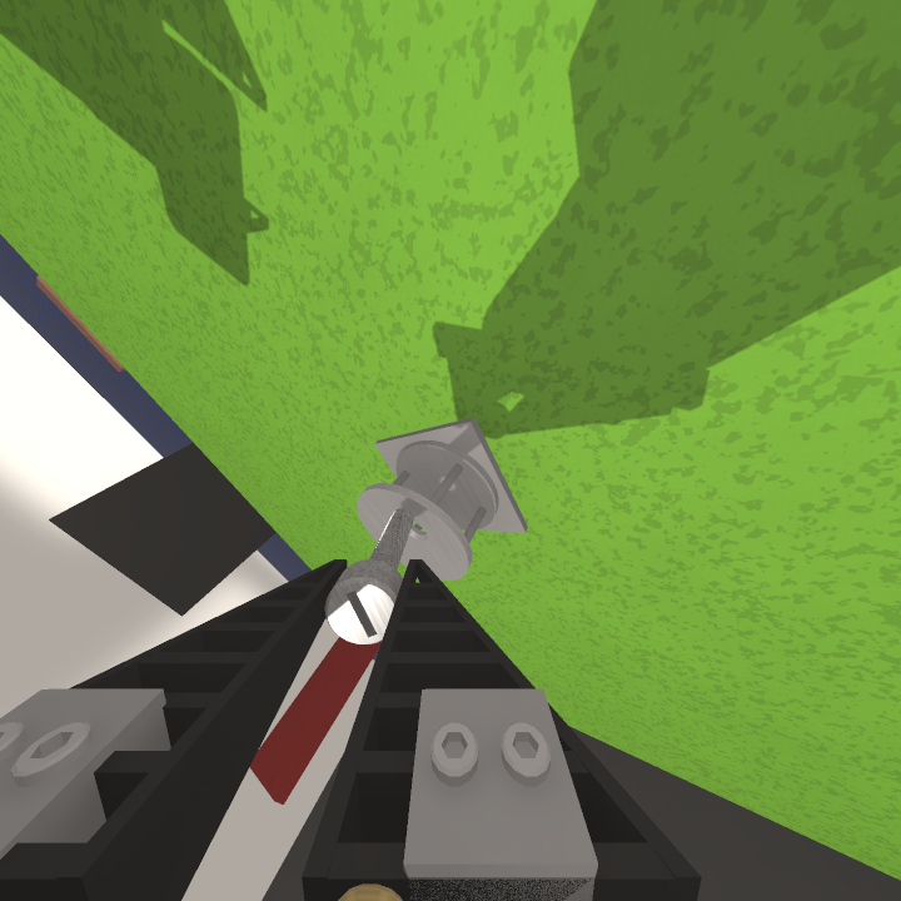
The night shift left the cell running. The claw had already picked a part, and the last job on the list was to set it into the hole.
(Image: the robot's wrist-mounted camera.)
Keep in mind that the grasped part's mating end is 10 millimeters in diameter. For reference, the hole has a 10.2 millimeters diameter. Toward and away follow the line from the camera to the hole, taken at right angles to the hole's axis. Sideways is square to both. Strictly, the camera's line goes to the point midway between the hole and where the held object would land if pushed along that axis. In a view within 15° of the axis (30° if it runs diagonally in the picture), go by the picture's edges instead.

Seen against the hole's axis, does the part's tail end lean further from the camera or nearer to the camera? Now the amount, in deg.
39 deg nearer

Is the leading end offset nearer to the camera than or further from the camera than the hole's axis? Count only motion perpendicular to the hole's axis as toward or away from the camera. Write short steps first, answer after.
Leading end at [403, 517], hole at [415, 531]
Gap along the axis ≈ 5.1 mm
Pushed straight in, it lands at [409, 509]
Its miss has a component of 13.6 px nearer to the camera
Scale that way ≈ 1.01 px/mm
Offset = 13.6 / 1.01 = 13.5 mm
Answer: nearer

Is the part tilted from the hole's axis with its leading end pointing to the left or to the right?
left
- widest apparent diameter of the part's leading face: 21 px
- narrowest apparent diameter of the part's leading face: 20 px
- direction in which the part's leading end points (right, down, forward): [0.00, -0.18, 0.98]
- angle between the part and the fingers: 0 deg
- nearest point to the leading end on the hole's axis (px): [409, 539]
